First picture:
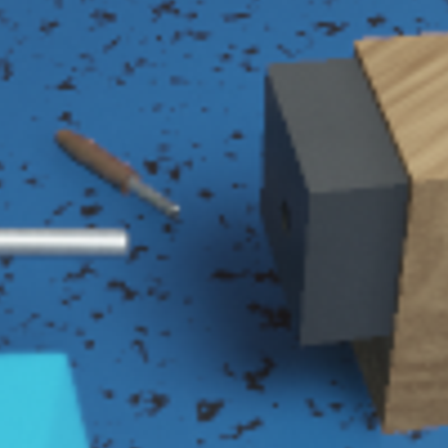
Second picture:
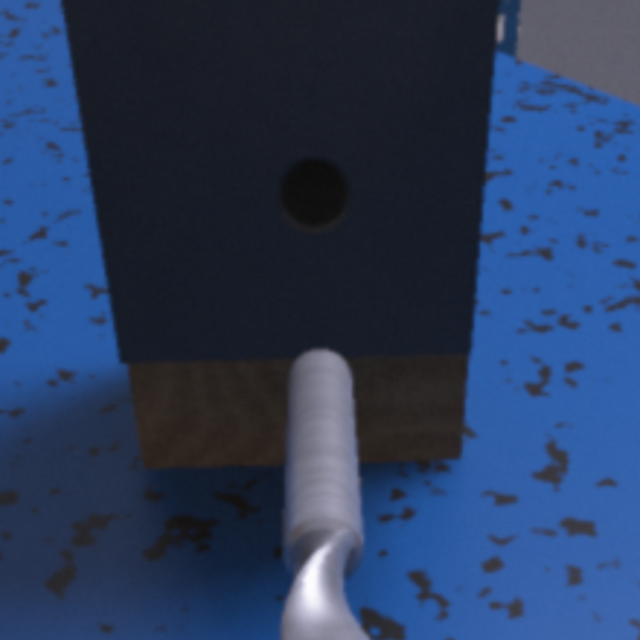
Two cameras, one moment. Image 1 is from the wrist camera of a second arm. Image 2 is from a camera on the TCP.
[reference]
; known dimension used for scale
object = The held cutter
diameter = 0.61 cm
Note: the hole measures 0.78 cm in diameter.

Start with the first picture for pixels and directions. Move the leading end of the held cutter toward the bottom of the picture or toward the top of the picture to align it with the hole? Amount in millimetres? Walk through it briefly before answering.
Leading end at (126,243), hole at (285,217)
Gap along the axis ≈ 35.4 mm
Pushed straight in, it lands at (284,226)
Its miss has a component of 9.1 px toward the bottom of the picture
Scale that way ≈ 4.46 px/mm
Offset = 9.1 / 4.46 = 2.0 mm
=> up, 2.0 mm
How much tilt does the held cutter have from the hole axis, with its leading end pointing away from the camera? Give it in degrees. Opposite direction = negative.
6
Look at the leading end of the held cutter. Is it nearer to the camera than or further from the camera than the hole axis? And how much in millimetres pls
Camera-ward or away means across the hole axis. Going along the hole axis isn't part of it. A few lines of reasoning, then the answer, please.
The first picture: leading end at (126,243), hole at (285,217)
The second picture: leading end at (320,378), hole at (314,196)
Let g be the gap along the axis, d the offset away from the first picture's camera, and s the offset downward in the first picture
s ≈ 2.0 mm
In the first picture it looks 35.1 mm out along the axis: 0.98 g + 0.18 d = 35.1
In the second picture it looks 0.0 mm across the axis (right is positive): -0.75 d + 0.66 s = 0.0
Solving: g = 35.5 mm, d = 1.8 mm
=> further, 1.8 mm
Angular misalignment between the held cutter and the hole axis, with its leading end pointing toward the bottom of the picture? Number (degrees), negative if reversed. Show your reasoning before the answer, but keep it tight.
Leading end at (126,243)
20 mm back along its center line: (33,242)
If it were straight, that would be at (32,253)
The difference has a component of 11.1 px toward the top of the picture
At about 4.65 px/mm, that's 11.1 / 4.65 = 2.4 mm
Its rear end leans asin(2.4 / 20) = 7° that way, so its leading end points toward the bottom of the picture
=> 7
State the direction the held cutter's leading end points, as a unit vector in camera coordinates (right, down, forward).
[0.94, 0.02, 0.35]
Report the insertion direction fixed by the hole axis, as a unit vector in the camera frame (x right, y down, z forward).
[0.96, -0.11, 0.25]
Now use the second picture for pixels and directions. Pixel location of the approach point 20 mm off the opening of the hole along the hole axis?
(316,277)
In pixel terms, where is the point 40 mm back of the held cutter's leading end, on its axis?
(324,596)
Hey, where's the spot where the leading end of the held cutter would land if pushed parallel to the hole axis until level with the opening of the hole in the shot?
(315,218)
